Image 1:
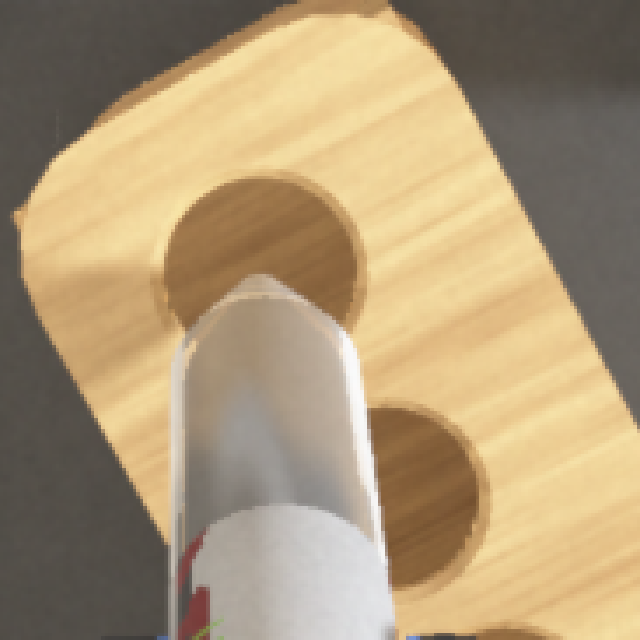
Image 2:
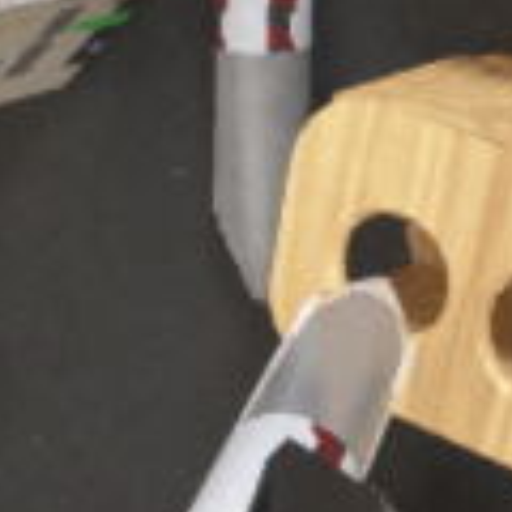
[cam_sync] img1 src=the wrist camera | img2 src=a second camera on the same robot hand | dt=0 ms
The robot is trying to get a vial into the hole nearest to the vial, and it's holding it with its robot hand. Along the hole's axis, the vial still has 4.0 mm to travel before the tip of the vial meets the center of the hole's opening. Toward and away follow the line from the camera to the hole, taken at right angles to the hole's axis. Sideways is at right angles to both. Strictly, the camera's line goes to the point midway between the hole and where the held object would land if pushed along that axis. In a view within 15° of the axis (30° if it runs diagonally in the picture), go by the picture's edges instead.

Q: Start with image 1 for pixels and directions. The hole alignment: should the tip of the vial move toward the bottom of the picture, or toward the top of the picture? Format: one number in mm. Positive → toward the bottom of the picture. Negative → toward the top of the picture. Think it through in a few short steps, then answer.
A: Tip at (258, 294), hole at (259, 276)
Gap along the axis ≈ 4.0 mm
Pushed straight in, it lands at (260, 286)
Its miss has a component of 10.4 px toward the bottom of the picture
Scale that way ≈ 10.73 px/mm
Offset = 10.4 / 10.73 = 1.0 mm
So: -1.0
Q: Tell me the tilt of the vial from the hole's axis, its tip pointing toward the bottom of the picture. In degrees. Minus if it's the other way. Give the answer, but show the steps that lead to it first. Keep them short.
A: Tip at (258, 294)
30 mm back along its center line: (271, 481)
If it were straight, that would be at (246, 360)
The difference has a component of 125.5 px toward the bottom of the picture
At about 12.42 px/mm, that's 125.5 / 12.42 = 10.1 mm
Its tail end leans asin(10.1 / 30) = 20° that way, so its tip points toward the top of the picture
So: -20
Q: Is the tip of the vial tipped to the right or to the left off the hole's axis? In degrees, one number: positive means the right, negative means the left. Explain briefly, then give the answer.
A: Tip at (258, 294)
30 mm back along its center line: (271, 481)
If it were straight, that would be at (246, 360)
The difference has a component of 25.6 px to the right
At about 12.69 px/mm, that's 25.6 / 12.69 = 2.0 mm
Its tail end leans asin(2.0 / 30) = 4° that way, so its tip points to the left
So: -4
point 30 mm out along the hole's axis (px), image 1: (247, 338)
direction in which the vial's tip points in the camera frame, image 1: [0.01, -0.54, 0.84]
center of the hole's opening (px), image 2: (388, 277)
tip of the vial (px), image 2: (378, 290)
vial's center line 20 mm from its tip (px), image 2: (343, 363)
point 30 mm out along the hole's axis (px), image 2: (266, 342)
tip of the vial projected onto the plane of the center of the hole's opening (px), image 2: (393, 282)
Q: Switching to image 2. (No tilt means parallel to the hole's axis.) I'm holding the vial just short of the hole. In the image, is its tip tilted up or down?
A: Up
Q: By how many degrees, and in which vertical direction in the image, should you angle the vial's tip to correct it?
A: 18° down
